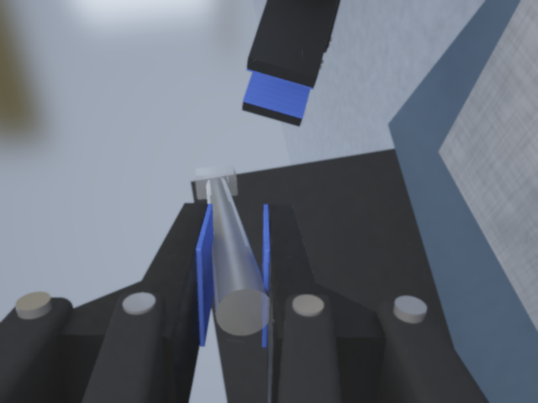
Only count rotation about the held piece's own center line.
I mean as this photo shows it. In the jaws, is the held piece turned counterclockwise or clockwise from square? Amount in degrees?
counterclockwise, 4.1 deg
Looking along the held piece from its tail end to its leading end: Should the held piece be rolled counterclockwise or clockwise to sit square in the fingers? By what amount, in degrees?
clockwise, 4.1 deg
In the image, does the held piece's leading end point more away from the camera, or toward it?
away
